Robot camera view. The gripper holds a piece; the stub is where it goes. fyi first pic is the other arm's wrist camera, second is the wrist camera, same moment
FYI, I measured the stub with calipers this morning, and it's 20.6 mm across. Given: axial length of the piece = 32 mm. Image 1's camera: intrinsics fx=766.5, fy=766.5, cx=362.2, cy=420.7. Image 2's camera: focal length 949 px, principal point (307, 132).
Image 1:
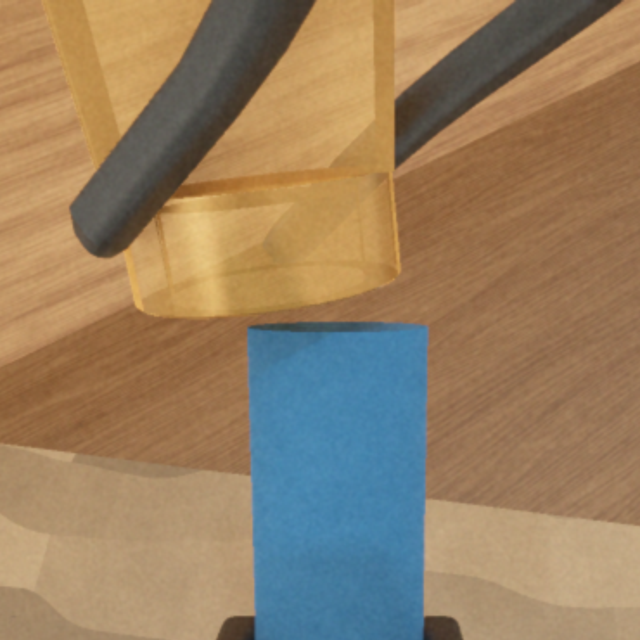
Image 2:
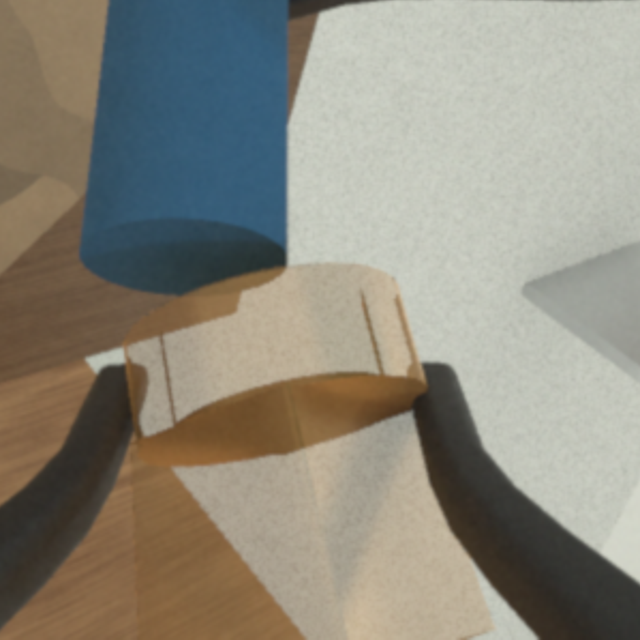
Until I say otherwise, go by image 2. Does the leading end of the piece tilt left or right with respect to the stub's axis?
left
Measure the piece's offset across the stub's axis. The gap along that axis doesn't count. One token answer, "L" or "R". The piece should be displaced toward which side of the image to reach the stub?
L
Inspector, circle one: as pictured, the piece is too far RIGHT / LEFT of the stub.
Right
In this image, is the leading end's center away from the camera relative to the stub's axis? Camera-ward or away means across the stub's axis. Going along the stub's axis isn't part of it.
yes
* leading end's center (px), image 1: (269, 285)
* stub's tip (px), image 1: (337, 326)
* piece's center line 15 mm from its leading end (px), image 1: (247, 136)
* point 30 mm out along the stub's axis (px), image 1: (336, 45)
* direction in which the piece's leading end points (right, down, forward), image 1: [0.10, 0.93, 0.36]
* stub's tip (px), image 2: (184, 260)
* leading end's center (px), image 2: (263, 318)
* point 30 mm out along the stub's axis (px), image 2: (165, 597)
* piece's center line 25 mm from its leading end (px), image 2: (319, 587)
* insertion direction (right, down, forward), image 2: [-0.01, -0.87, 0.49]
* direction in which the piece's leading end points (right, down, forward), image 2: [-0.22, -0.86, 0.47]
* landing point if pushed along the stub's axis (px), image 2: (263, 275)
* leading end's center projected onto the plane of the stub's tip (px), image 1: (270, 329)
